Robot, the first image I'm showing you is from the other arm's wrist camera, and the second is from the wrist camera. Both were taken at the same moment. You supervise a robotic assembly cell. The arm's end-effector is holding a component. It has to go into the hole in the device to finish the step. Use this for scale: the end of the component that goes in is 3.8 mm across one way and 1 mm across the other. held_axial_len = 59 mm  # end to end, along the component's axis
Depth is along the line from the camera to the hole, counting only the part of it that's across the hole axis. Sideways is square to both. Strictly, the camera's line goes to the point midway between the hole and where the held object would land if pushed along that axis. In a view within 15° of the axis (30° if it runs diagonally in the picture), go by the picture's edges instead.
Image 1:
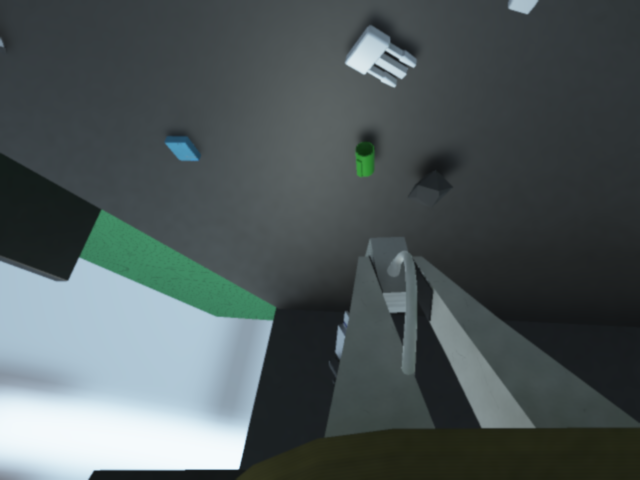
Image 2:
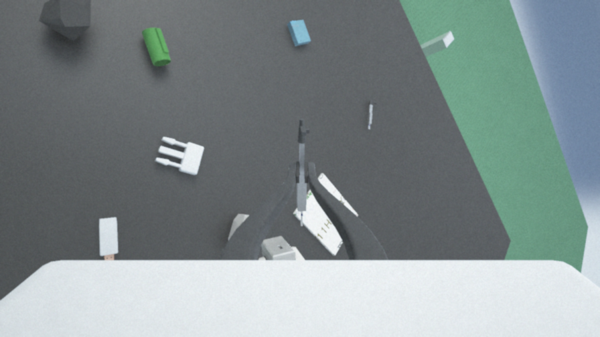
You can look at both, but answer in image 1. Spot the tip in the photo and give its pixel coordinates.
(348, 314)

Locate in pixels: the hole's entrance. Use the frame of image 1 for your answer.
(384, 293)

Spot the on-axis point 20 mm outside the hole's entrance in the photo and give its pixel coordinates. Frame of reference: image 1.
(375, 316)

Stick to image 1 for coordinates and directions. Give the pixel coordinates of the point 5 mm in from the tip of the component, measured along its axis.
(347, 321)

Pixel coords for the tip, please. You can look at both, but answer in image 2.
(301, 224)

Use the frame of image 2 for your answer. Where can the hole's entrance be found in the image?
(280, 247)

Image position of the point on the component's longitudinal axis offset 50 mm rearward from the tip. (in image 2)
(301, 137)

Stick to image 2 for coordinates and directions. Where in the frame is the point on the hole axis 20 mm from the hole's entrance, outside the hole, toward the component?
(277, 213)

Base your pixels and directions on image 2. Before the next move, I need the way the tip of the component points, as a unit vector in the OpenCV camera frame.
[0.00, 0.93, 0.36]

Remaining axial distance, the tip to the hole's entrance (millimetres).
12 mm

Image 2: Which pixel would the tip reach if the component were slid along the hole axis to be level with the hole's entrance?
(302, 243)

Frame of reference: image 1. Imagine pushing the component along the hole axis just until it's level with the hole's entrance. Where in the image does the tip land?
(351, 300)

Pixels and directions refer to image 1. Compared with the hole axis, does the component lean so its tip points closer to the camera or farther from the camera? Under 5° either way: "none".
Farther

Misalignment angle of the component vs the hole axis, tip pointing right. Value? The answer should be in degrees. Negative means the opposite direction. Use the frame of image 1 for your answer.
-5

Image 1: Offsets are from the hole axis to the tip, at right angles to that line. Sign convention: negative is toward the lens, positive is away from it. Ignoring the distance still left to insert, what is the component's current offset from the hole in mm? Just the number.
-7

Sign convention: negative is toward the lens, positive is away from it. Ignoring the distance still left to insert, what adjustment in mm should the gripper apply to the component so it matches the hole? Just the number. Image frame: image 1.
7

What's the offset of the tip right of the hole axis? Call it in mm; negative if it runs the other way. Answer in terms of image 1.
-11

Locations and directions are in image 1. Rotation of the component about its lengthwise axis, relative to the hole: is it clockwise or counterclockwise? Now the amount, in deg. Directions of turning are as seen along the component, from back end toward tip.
Can't tell exactly from this view: somewhere between 40° clockwise and 12° clockwise. A closer look or another angle would help.

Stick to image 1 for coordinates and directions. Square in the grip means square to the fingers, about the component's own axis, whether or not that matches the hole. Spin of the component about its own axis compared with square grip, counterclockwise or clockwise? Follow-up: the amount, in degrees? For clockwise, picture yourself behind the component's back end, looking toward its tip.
Unclear from this view: somewhere between 10° clockwise and 18° counterclockwise. A closer look or another angle would help.

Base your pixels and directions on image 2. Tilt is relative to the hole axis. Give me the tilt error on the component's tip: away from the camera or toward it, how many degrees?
Away from the camera, 10°
